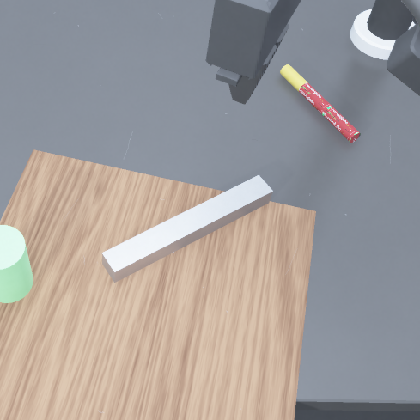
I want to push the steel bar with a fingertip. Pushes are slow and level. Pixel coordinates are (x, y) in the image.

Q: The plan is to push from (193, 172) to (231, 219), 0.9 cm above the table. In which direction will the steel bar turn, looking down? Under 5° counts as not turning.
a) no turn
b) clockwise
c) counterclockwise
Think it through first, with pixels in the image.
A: In the image, it goes mostly down.
The center of mass is at (189, 226).
The push's line passes right of the center of mass.
Pushing down, right of the center of mass, turns it clockwise.
Answer: b
